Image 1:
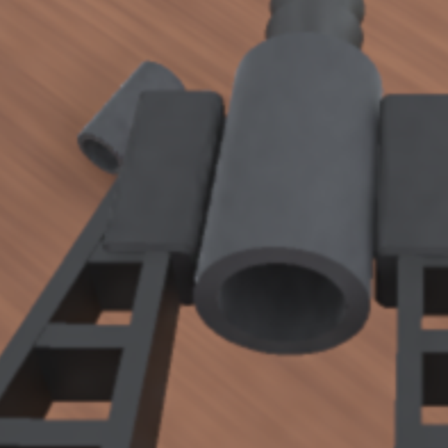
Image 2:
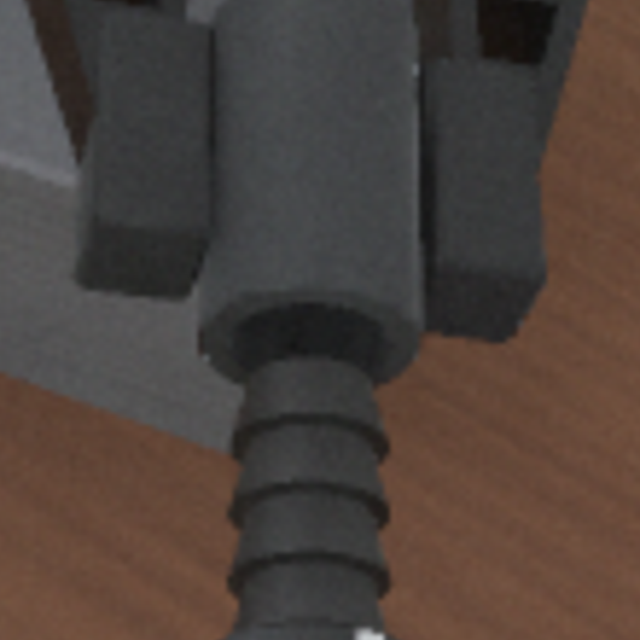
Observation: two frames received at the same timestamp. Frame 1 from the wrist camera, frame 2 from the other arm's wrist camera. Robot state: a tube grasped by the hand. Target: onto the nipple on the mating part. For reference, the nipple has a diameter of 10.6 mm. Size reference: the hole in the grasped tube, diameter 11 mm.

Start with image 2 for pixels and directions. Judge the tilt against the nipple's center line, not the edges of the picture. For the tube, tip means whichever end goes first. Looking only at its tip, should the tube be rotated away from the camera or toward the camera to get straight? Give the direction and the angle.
Away from the camera, 2.2°
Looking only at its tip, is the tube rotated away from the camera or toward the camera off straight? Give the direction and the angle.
Toward the camera, 2.2°
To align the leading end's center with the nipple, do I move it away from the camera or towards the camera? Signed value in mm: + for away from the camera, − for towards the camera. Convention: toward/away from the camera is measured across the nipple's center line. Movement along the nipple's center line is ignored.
0.0
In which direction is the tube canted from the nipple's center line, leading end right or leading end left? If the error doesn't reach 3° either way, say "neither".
neither
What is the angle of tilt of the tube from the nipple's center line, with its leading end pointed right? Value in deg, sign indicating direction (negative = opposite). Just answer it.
-0.4
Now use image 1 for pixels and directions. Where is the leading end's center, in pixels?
(309, 85)
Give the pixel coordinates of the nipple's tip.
(311, 65)
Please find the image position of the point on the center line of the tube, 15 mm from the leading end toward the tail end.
(294, 199)
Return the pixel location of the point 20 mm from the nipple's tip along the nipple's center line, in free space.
(295, 212)
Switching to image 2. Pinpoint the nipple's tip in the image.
(309, 386)
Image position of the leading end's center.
(309, 346)
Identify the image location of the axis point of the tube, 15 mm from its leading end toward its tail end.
(310, 163)
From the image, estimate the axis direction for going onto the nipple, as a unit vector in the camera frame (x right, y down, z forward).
[0.00, 0.91, -0.40]
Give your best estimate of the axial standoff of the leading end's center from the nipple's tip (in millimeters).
3.1
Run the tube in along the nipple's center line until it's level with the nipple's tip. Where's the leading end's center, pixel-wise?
(309, 386)
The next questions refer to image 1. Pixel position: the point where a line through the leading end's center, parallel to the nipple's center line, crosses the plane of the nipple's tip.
(311, 65)
